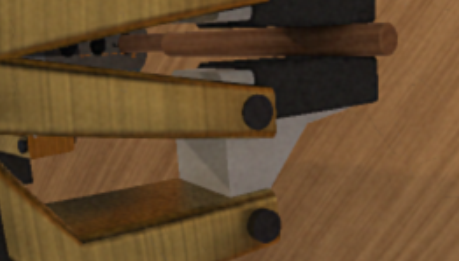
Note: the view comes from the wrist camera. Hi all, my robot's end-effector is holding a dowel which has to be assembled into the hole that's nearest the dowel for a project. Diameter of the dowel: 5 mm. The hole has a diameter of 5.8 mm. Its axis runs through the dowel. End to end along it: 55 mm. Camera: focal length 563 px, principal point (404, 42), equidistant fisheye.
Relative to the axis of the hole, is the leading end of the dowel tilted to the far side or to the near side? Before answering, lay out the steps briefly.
If it were straight, the dowel would be seen about 43° from end-on
It's seen about 35° from end-on
Its rear end leans 43 - 35 = 8° to the near side, so its leading end points to the far side
So: far side
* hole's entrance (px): (69, 46)
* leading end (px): (169, 44)
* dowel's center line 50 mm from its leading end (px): (362, 39)
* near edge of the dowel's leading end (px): (160, 45)
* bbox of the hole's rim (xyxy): [60, 35, 77, 57]
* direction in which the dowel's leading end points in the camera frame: [-0.86, 0.02, 0.51]
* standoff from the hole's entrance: 40.2 mm
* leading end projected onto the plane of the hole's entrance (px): (69, 47)
